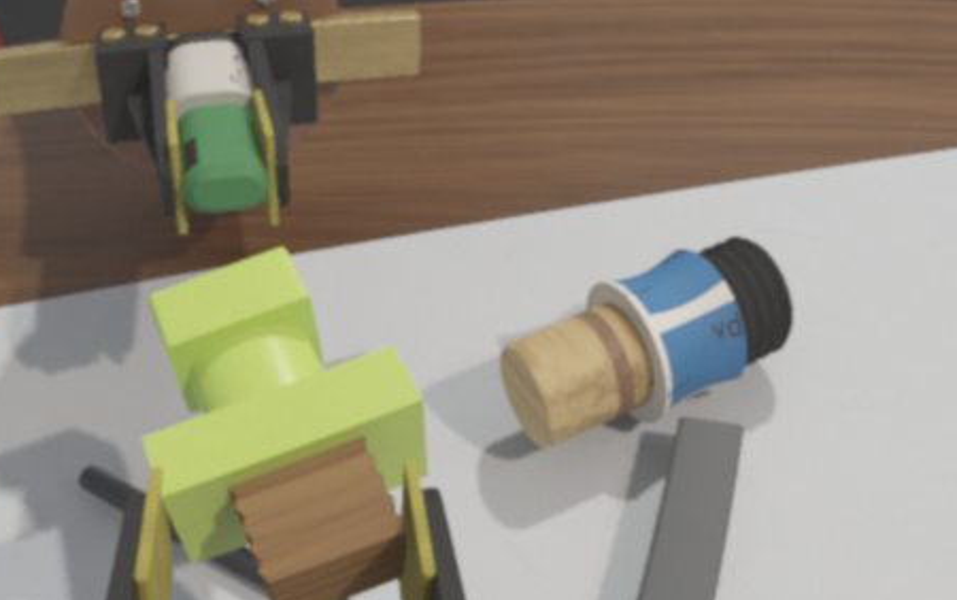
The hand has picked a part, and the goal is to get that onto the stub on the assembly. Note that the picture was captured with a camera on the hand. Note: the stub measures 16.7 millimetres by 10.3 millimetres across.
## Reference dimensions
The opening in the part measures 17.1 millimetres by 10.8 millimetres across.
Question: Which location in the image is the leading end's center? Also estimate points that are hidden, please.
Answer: [226, 305]
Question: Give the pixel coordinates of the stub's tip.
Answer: [226, 192]
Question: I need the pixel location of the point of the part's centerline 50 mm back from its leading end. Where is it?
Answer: [331, 553]
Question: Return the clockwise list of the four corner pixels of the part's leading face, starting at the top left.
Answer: [145, 295], [284, 244], [300, 315], [170, 362]
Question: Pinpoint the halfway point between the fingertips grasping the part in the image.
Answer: [284, 519]
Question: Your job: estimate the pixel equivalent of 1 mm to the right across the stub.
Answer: 5.3
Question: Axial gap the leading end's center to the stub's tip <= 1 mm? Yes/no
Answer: No
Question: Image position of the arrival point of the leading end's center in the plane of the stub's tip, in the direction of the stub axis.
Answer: [213, 211]
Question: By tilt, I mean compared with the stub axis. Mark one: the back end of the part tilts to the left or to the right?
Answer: right
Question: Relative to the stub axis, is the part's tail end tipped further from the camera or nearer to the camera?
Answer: Further
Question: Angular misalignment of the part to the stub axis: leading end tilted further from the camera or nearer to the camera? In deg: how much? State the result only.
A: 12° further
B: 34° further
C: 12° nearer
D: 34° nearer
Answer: C
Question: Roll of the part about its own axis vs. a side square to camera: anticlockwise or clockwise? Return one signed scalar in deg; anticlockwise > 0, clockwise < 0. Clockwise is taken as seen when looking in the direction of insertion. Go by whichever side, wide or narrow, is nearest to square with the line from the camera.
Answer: -5
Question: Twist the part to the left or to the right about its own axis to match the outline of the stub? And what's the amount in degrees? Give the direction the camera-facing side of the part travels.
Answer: Right, 10°
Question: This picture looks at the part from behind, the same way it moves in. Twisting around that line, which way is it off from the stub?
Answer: Counterclockwise.
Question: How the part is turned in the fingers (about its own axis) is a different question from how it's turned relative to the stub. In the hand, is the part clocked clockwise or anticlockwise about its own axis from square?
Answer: Anticlockwise
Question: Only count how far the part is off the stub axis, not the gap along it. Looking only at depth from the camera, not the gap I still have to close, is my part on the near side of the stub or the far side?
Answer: It's on the far side.
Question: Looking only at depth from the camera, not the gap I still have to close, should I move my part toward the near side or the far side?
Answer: Toward the near side.
